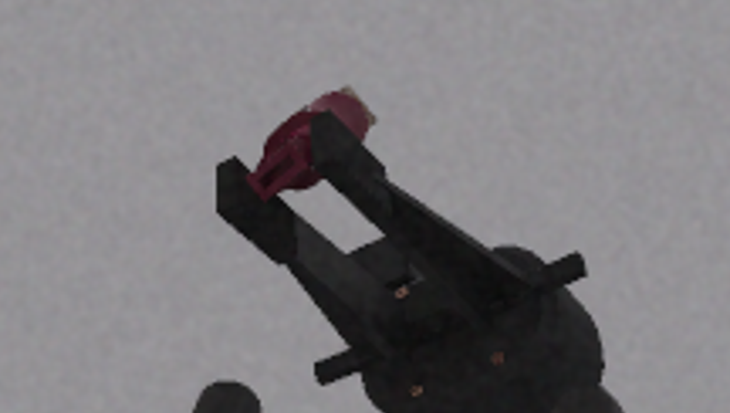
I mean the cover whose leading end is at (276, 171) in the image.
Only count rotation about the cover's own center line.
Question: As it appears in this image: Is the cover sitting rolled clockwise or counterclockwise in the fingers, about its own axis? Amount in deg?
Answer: counterclockwise, 13°
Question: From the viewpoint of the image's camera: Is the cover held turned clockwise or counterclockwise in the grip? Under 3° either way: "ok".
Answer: counterclockwise
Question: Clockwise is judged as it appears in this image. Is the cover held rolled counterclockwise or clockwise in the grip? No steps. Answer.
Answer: counterclockwise
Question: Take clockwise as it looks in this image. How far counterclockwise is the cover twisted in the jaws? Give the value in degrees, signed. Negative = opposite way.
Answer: +13
